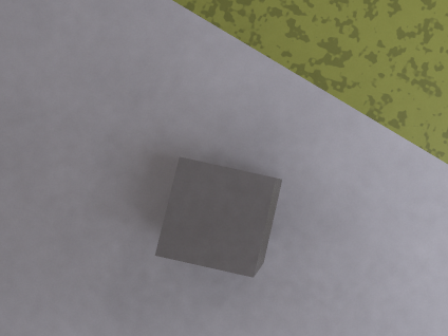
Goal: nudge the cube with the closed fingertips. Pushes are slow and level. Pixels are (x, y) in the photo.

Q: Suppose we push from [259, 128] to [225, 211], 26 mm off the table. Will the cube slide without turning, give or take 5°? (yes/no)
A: yes
